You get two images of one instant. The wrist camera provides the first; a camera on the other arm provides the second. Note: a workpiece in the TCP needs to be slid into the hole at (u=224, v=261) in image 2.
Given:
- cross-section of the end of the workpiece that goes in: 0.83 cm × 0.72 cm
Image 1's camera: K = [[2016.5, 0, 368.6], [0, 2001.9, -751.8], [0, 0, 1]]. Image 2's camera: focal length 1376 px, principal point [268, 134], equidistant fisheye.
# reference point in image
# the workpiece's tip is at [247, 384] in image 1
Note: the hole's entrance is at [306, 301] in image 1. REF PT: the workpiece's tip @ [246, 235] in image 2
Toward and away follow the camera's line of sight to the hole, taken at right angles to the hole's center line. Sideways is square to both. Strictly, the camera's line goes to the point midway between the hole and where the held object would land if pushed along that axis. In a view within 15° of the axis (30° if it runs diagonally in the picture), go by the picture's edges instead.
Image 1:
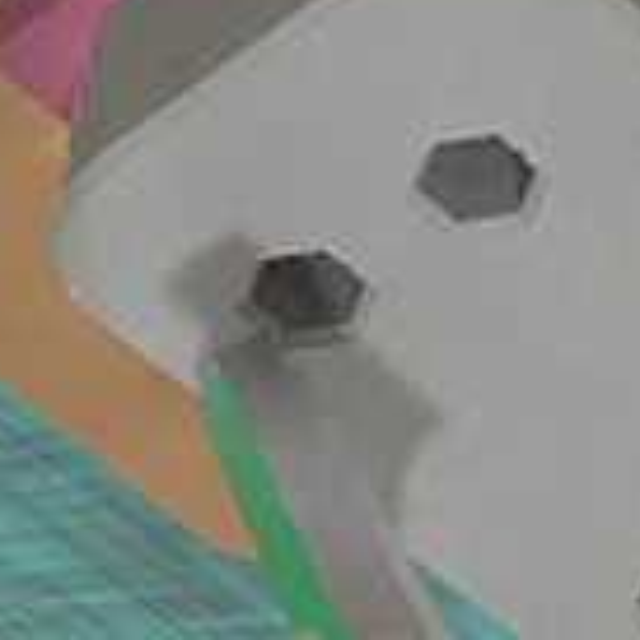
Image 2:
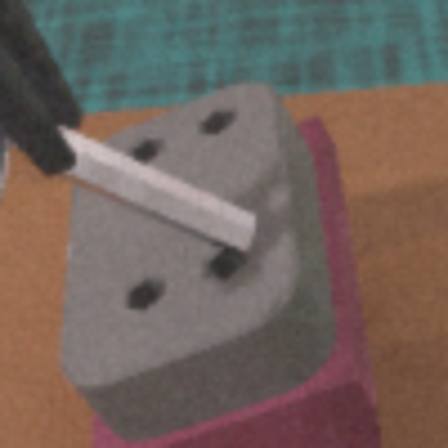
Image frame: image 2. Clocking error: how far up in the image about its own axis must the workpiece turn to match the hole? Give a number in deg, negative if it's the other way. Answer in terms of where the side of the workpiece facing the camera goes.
3
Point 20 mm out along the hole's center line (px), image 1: [290, 565]
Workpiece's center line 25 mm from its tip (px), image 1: [349, 590]
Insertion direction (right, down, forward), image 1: [0.02, -0.38, 0.93]
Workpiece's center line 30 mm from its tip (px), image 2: [106, 173]
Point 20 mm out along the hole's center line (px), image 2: [175, 187]
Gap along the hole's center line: 3.3 mm
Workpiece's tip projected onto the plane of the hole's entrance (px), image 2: [254, 247]
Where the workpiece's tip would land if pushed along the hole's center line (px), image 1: [251, 345]
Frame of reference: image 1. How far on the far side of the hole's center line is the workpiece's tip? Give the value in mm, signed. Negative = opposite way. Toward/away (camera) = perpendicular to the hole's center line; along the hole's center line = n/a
4.9
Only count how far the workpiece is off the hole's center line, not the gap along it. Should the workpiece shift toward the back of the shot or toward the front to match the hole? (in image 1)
Toward the front
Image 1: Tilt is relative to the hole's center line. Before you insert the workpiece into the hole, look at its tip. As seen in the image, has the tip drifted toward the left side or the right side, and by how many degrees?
The left side, 17 degrees
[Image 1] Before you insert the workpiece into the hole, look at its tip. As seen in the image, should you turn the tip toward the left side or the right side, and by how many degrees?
The right side, 17 degrees
